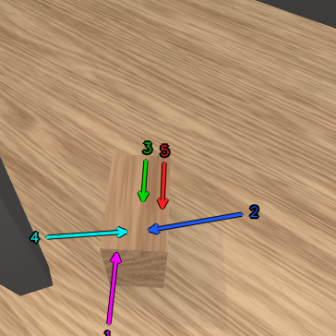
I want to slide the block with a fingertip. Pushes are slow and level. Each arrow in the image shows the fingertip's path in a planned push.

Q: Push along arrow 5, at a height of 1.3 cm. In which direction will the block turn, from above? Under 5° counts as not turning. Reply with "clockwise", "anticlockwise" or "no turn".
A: clockwise
